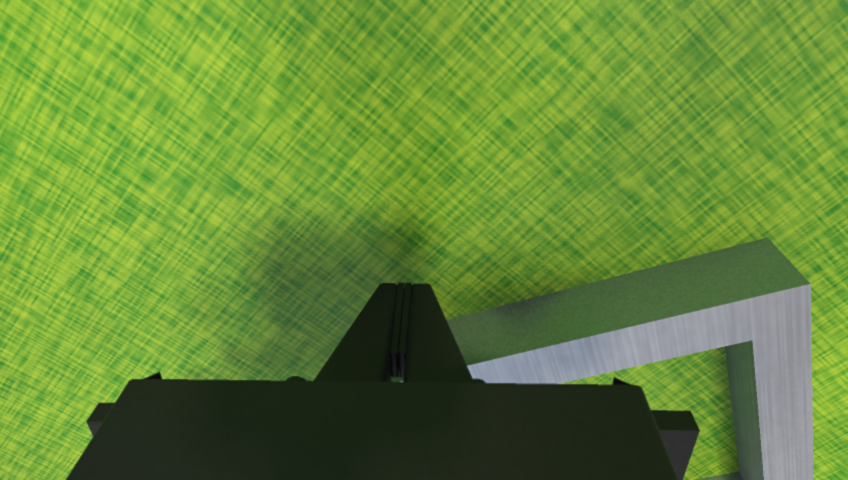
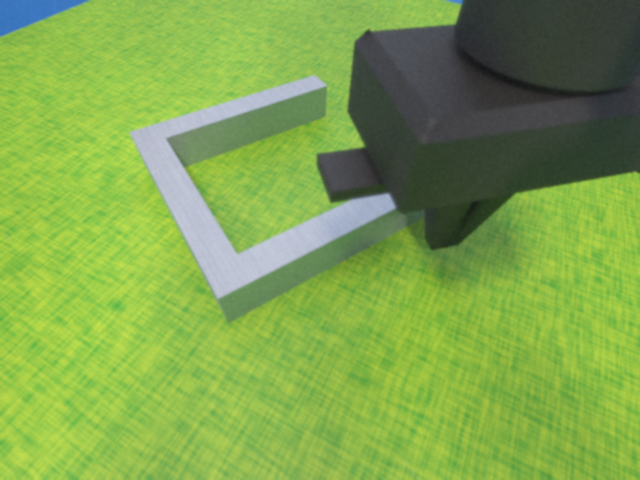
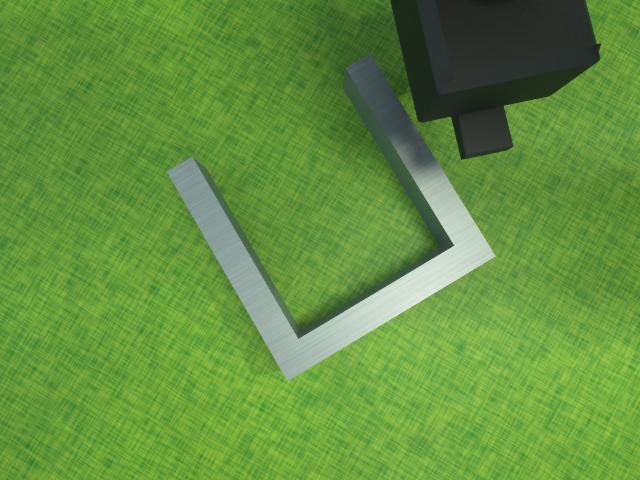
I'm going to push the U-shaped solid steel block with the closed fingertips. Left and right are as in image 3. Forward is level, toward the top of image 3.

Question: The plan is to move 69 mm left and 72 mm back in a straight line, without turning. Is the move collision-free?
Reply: No
